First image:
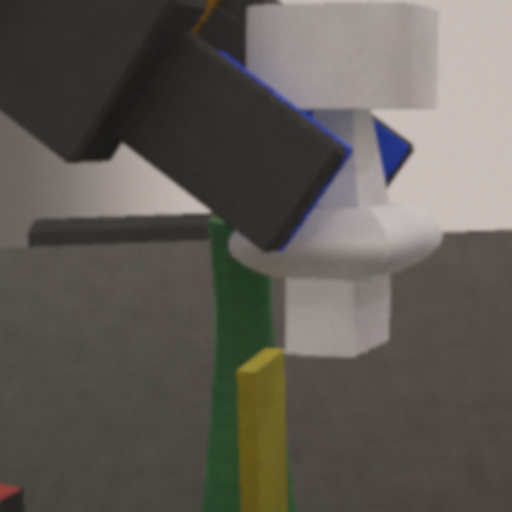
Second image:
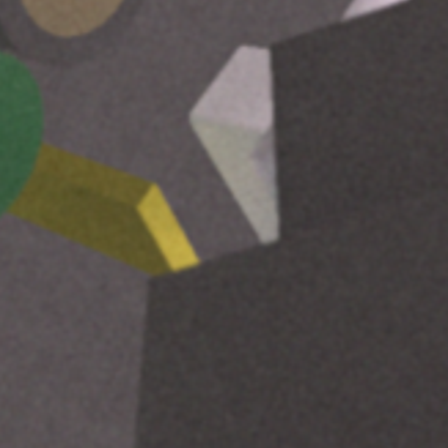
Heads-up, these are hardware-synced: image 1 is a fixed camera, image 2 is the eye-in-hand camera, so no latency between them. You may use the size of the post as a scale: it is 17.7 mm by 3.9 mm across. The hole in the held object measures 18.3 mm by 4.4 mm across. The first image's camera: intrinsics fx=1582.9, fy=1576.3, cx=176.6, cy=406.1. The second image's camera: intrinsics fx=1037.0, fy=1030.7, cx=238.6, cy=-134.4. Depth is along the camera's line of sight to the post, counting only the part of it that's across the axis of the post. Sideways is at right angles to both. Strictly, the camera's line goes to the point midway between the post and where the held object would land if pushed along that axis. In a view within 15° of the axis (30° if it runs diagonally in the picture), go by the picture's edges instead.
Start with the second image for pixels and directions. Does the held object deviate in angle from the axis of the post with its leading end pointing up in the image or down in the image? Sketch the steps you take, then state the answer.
Leading end at (254, 149)
10 mm back along its center line: (313, 162)
If it were straight, that would be at (316, 168)
The difference has a component of 4.2 px up in the image
At about 7.85 px/mm, that's 4.2 / 7.85 = 0.5 mm
Its rear end leans asin(0.5 / 10) = 3° that way, so its leading end points down in the image
=> Down
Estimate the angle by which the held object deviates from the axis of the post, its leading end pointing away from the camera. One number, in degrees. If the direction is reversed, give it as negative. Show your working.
If it were straight, the held object would be seen about 58° from end-on
It's seen about 52° from end-on
Its rear end leans 58 - 52 = 6° toward the camera, so its leading end points away from the camera
=> 6
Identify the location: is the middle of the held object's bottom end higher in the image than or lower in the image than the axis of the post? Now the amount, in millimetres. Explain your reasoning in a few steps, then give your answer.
Leading end at (254, 149), post at (170, 237)
Gap along the axis ≈ 3.4 mm
Pushed straight on, it lands at (234, 142)
Its miss has a component of 110.3 px up in the image
Scale that way ≈ 7.77 px/mm
Offset = 110.3 / 7.77 = 14.2 mm
=> Higher, 14.2 mm
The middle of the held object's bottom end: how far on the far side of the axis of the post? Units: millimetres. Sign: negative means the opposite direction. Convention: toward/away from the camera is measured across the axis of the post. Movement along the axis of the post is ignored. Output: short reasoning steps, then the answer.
The second image: leading end at (254, 149), post at (170, 237)
The first image: leading end at (338, 347), post at (260, 359)
Let g be the gap along the axis, d the offset away from the second image's camera, and s the offset downward in the second image
s ≈ -14.2 mm
In the second image it looks 6.5 mm out along the axis: 0.82 g + 0.57 d + 0.03 s = 6.5
In the first image it looks 2.0 mm out along the axis: 0.96 g - 0.26 d - 0.04 s = 2.0
Solving: g = 3.4 mm, d = 7.2 mm
=> 7.2
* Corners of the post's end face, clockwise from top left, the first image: (236, 370), (265, 348), (284, 349), (255, 372)
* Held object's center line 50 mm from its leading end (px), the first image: (343, 87)
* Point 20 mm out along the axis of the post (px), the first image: (258, 261)
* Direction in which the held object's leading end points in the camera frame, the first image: [0.00, 0.98, 0.17]
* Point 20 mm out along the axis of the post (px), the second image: (299, 289)
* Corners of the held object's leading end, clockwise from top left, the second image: (241, 42), (314, 177), (267, 252), (185, 116)
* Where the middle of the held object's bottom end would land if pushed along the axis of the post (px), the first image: (338, 364)
